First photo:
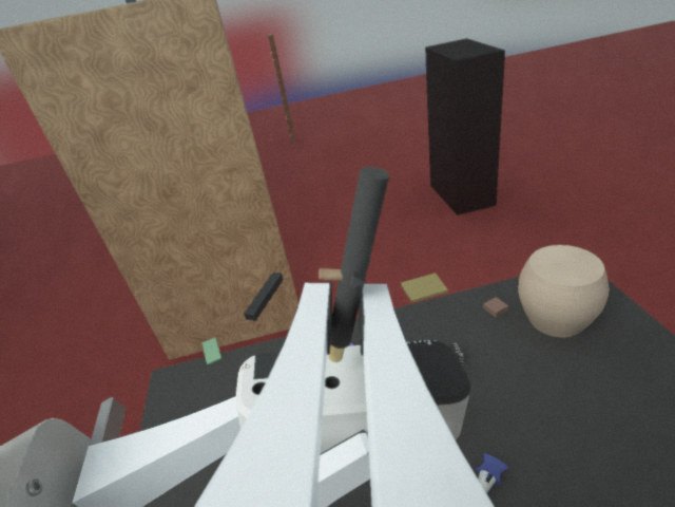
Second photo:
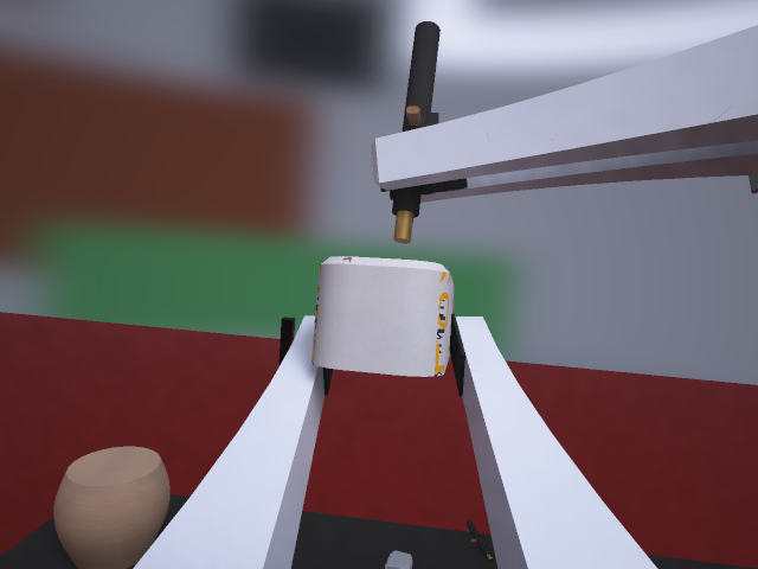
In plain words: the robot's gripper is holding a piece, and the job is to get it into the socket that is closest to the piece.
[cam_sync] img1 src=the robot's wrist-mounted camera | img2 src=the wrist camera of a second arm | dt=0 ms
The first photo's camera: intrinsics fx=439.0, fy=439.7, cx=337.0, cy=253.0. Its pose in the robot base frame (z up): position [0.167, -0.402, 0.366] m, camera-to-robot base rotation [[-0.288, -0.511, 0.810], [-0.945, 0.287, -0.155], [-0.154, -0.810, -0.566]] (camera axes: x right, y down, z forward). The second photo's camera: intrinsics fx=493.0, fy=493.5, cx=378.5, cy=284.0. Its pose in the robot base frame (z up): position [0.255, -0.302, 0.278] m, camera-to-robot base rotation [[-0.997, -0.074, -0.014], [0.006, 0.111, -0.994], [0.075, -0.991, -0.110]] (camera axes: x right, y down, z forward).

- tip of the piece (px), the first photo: [335, 357]
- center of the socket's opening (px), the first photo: [331, 382]
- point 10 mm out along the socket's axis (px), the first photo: [331, 355]
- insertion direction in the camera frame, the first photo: [0.00, 0.85, 0.53]
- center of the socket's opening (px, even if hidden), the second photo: [410, 271]
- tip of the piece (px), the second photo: [402, 240]
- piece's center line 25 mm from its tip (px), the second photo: [414, 137]
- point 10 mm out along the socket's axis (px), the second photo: [413, 226]
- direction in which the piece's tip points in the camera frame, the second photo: [-0.13, 0.97, -0.19]
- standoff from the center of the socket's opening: 6.9 mm
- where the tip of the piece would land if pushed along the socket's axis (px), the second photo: [399, 271]
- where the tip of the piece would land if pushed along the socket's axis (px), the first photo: [335, 375]
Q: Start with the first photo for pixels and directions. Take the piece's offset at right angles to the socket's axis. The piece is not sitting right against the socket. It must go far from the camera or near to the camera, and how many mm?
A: Near to the camera, by 2.6 mm.
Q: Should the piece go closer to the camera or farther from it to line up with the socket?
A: Closer
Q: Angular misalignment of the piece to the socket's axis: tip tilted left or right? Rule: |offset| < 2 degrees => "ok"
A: left
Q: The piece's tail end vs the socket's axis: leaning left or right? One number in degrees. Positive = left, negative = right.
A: -9
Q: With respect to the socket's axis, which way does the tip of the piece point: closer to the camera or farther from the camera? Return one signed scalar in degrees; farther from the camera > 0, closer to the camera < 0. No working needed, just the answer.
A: 1
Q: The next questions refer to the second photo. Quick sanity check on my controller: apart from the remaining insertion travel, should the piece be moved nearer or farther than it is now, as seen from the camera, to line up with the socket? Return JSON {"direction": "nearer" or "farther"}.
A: {"direction": "nearer"}
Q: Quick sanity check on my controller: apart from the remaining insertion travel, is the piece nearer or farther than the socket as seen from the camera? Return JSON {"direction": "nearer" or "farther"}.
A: {"direction": "farther"}
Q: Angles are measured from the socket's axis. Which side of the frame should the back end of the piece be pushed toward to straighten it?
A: Left
